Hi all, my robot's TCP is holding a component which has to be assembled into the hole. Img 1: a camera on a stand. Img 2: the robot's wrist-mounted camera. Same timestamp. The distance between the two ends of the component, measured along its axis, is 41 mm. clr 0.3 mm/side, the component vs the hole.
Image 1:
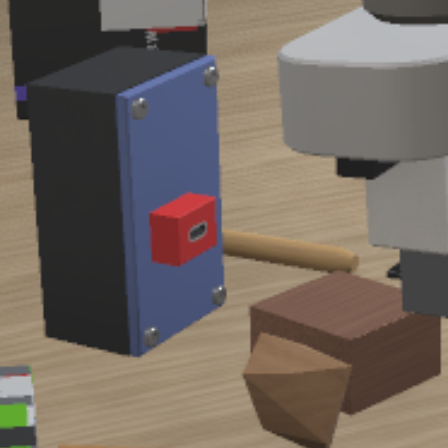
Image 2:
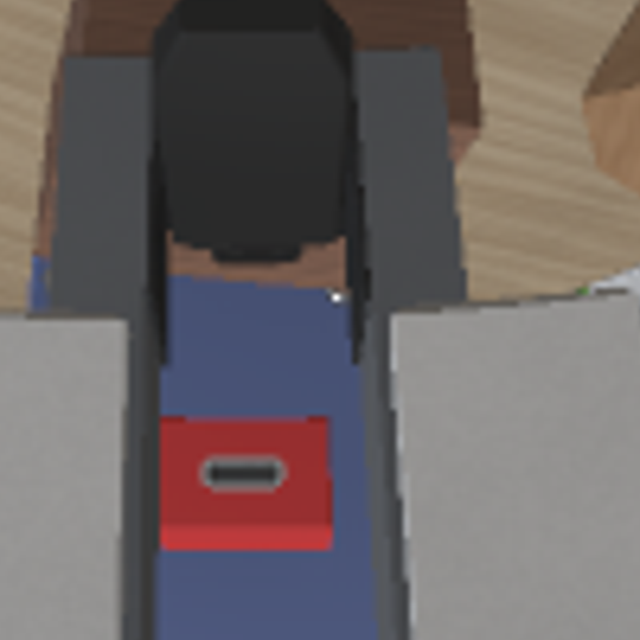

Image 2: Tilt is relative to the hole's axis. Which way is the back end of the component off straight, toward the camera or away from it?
Toward the camera, by 3°.
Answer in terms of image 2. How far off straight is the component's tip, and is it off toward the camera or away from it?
3°, away from the camera
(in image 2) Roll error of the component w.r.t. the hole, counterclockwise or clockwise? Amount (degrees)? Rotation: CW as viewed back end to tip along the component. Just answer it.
1 degree counterclockwise
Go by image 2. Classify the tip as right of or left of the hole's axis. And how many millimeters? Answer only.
2.3 mm right
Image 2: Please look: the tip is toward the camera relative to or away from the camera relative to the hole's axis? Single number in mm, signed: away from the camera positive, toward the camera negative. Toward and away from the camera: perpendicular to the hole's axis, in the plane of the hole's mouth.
+0.4
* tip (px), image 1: (392, 270)
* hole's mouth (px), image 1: (197, 231)
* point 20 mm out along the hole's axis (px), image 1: (253, 241)
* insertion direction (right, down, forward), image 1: [-0.74, -0.16, 0.66]
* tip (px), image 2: (257, 253)
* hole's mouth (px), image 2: (242, 473)
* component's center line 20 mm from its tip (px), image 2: (254, 154)
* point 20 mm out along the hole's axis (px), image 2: (240, 425)
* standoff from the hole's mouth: 67.2 mm
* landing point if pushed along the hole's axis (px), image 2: (260, 469)
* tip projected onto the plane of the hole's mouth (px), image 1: (194, 235)
